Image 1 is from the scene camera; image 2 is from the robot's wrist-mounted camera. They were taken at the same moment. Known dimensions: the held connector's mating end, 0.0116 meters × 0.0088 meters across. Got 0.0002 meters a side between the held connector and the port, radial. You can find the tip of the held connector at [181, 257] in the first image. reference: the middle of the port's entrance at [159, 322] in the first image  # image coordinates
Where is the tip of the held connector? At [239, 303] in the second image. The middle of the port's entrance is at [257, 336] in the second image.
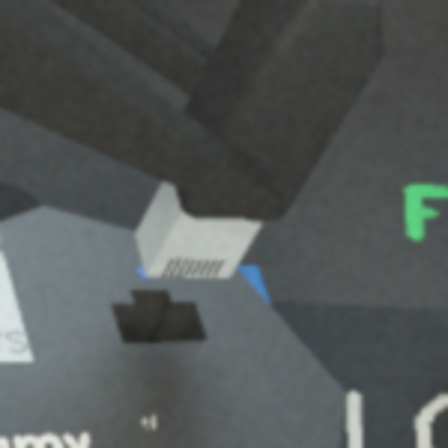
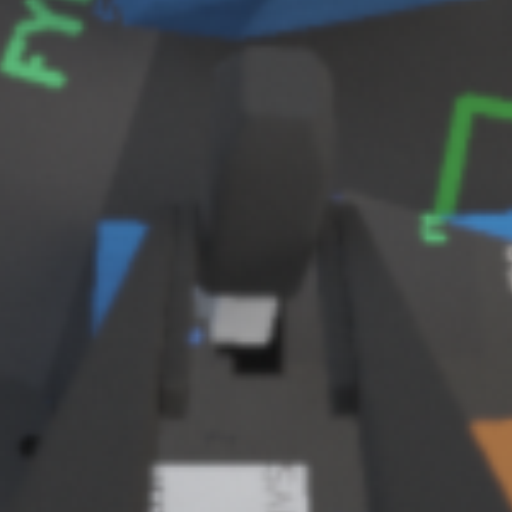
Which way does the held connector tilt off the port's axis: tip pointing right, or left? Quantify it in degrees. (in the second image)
5° left

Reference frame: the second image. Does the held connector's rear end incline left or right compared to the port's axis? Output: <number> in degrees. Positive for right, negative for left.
5

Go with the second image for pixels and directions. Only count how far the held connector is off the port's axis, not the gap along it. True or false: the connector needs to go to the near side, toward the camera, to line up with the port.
True

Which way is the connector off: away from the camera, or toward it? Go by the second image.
away

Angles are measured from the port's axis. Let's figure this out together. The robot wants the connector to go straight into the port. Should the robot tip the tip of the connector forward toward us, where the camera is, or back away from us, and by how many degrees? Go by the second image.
Back away from us, 3 degrees.

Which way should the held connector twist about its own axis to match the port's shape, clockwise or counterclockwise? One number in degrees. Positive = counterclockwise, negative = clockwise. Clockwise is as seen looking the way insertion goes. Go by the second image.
0
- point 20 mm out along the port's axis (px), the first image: [201, 215]
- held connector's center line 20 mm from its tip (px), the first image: [238, 156]
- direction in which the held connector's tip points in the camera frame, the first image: [-0.25, 0.45, 0.86]
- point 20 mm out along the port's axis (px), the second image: [257, 278]
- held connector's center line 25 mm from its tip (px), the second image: [257, 208]
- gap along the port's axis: 10.0 mm
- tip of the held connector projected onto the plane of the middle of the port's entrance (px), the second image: [240, 330]
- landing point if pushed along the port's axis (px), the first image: [161, 309]
